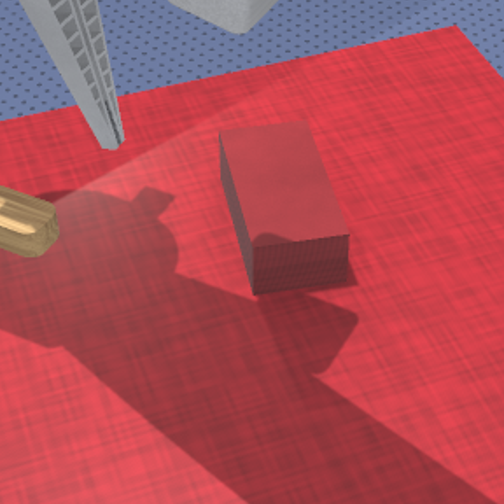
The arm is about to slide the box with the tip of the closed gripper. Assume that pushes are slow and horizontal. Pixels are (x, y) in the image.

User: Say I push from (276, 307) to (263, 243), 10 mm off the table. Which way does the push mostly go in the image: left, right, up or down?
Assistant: up

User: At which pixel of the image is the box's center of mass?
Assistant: (280, 204)

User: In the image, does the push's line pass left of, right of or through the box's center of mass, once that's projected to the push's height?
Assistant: Left of it

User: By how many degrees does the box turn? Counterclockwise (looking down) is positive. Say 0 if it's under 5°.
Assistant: -15
